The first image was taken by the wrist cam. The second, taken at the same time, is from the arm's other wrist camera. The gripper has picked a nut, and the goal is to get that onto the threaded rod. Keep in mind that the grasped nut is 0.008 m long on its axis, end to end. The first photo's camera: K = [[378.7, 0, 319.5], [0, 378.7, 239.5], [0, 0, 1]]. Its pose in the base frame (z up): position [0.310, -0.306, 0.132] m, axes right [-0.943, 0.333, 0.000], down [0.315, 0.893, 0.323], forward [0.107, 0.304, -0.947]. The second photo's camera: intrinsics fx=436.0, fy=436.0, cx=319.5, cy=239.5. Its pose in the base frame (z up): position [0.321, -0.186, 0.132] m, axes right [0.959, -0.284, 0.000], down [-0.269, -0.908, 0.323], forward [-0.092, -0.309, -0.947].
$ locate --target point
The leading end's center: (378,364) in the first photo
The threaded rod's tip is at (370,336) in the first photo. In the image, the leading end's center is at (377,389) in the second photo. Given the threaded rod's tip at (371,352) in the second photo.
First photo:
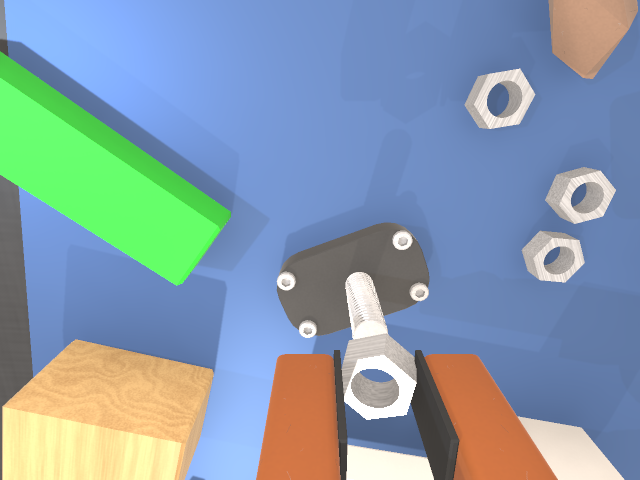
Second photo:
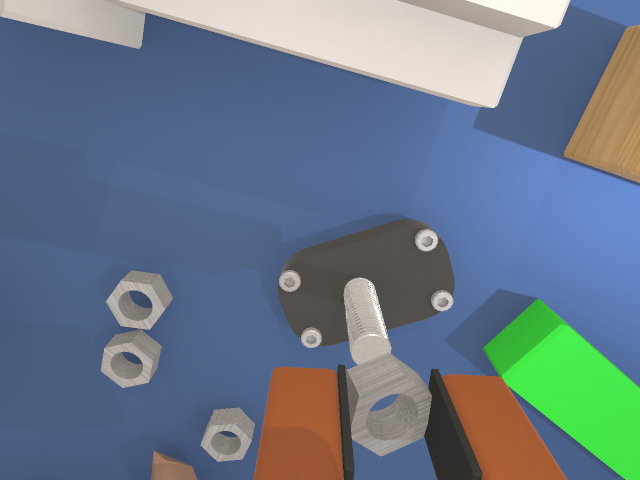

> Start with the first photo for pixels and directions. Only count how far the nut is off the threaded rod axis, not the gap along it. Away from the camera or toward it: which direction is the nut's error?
Toward the camera.

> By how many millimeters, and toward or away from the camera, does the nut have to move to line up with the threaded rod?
0.7 mm away from the camera.

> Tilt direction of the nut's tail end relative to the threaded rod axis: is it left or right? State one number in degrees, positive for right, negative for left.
-13

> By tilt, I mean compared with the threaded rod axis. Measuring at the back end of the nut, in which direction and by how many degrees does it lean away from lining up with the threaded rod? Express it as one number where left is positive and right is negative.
+13°

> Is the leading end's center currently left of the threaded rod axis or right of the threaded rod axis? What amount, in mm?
0.2 mm right
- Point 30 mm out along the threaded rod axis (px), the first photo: (390,421)
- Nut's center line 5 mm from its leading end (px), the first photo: (376,378)
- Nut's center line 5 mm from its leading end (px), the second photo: (386,405)
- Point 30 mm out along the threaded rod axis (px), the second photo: (390,450)
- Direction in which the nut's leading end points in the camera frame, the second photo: [-0.22, -0.30, 0.93]
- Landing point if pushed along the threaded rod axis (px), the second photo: (370,354)
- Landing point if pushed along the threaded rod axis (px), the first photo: (371,334)
